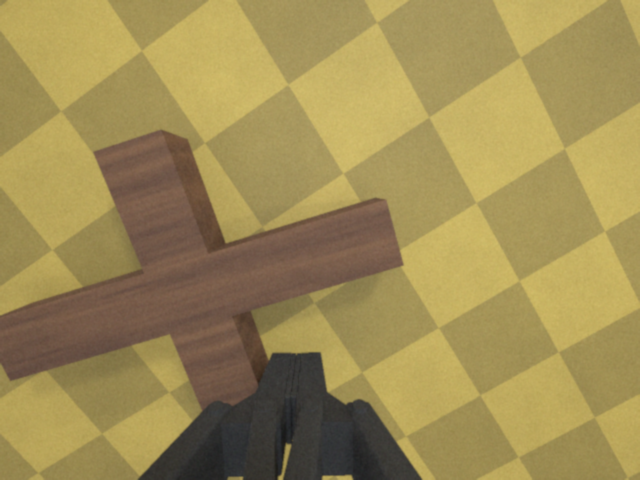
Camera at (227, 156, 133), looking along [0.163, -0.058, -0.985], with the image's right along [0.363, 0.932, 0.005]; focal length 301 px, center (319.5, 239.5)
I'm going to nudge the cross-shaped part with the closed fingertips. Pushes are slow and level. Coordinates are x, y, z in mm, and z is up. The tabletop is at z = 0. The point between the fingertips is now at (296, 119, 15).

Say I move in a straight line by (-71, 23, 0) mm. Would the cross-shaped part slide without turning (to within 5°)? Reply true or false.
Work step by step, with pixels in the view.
The push goes from (296, 372) to (284, 198).
In the view, it goes mostly up.
The center of mass is at (199, 285). Projected to the push's height, it's at (195, 289).
The push's line passes right of the center of mass.
Pushing up, right of the center of mass, turns it counterclockwise.
Answer: false

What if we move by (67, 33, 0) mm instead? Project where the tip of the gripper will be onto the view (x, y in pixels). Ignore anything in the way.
(418, 472)

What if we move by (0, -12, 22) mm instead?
(262, 421)

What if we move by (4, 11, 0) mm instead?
(324, 372)
